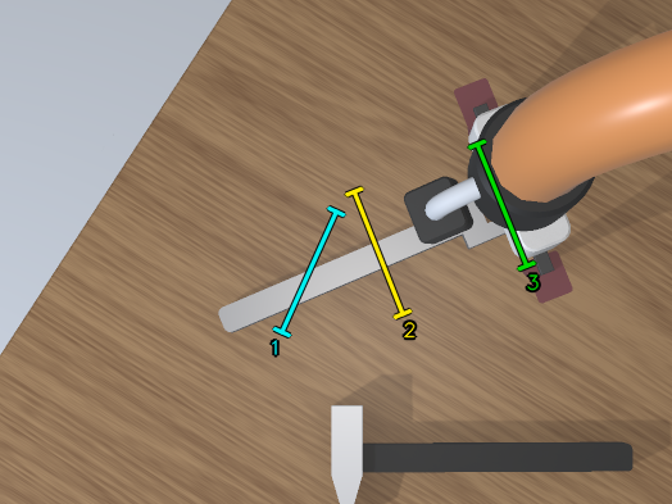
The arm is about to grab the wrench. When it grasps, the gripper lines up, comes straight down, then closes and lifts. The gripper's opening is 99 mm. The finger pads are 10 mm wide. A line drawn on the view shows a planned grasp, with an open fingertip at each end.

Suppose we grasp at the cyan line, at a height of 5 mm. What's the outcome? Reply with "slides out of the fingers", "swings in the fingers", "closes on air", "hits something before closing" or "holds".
swings in the fingers
